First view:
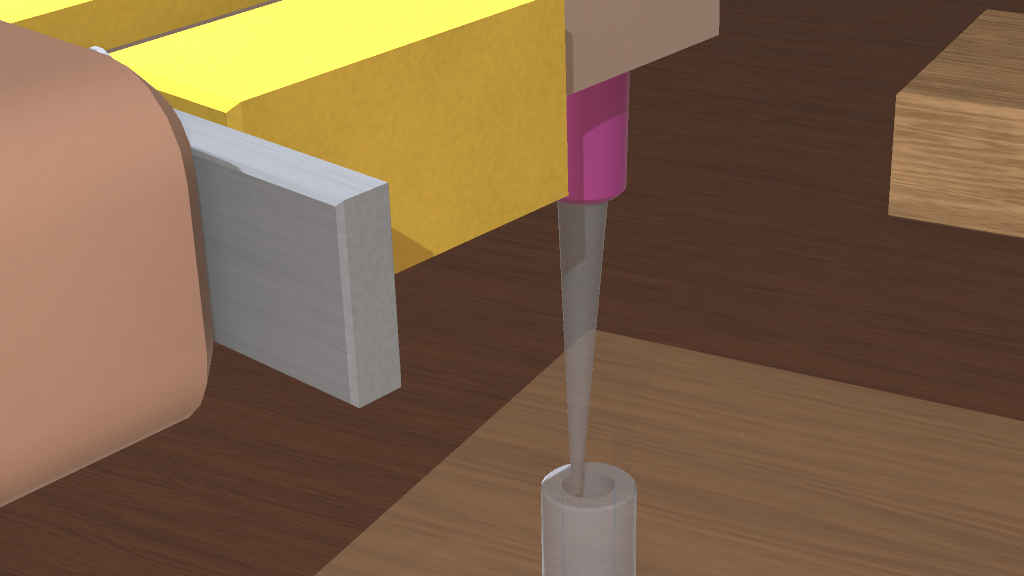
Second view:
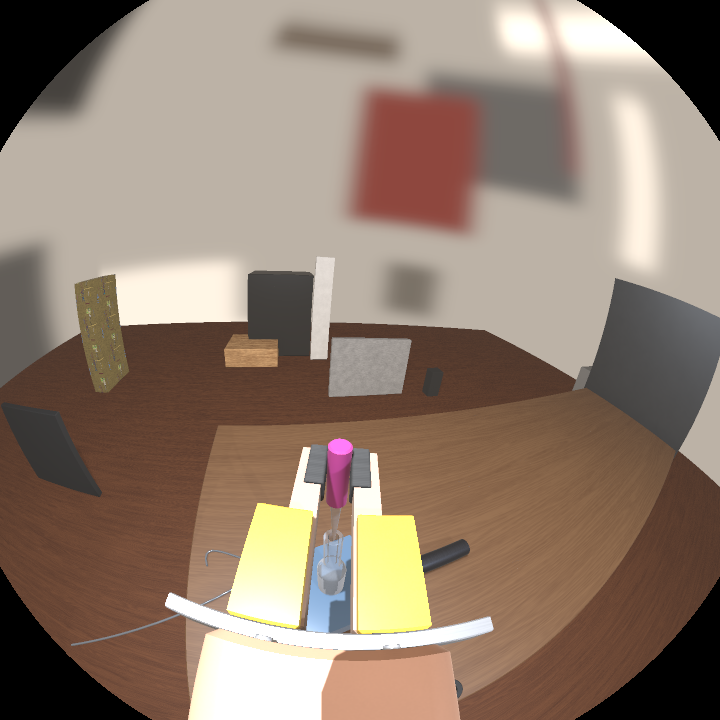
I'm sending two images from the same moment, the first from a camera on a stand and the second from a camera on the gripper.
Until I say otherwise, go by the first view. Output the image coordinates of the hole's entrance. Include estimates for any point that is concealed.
(588, 484)

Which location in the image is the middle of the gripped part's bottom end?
(576, 492)

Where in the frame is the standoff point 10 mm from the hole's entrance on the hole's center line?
(588, 425)

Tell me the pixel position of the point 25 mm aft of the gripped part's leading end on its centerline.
(579, 338)

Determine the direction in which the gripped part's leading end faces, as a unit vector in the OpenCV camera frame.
[-0.01, 0.92, 0.39]

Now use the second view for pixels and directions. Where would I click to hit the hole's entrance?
(333, 536)

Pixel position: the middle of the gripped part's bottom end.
(333, 540)

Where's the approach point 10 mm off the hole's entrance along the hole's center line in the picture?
(334, 530)

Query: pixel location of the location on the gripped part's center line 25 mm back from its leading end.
(334, 521)

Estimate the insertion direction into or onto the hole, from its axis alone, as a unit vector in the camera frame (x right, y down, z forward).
[-0.11, 0.92, 0.38]

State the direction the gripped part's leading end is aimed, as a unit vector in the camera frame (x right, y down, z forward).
[-0.11, 0.93, 0.34]

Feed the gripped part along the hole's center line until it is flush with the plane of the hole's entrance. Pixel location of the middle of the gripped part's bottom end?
(333, 540)

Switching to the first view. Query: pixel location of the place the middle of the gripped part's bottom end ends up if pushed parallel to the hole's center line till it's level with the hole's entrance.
(576, 493)

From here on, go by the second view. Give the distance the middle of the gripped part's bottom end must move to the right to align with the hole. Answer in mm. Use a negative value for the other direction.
-0.3

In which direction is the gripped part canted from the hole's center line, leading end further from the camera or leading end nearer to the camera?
Nearer

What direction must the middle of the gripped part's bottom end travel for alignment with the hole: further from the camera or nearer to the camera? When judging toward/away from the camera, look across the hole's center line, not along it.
Further

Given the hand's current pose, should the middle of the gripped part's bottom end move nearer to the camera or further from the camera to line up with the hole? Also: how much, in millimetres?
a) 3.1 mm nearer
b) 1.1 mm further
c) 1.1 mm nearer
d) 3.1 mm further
d

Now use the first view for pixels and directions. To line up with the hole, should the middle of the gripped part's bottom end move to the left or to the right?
Right
